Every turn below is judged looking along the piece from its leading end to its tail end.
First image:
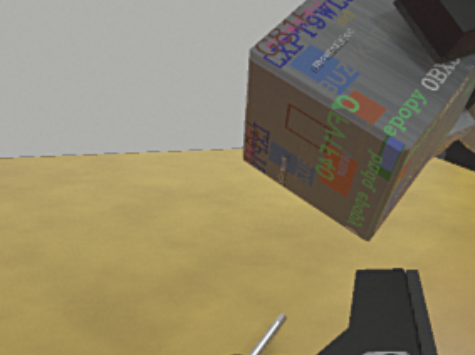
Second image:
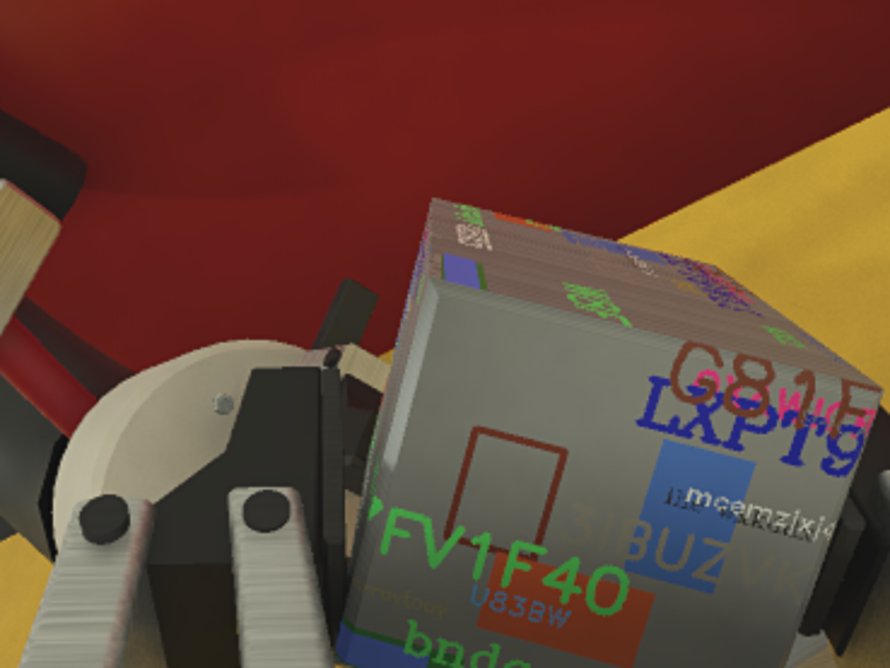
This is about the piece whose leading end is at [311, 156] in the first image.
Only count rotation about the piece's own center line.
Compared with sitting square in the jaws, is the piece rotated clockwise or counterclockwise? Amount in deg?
counterclockwise, 14.5°

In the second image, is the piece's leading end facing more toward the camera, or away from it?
away

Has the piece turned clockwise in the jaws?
no
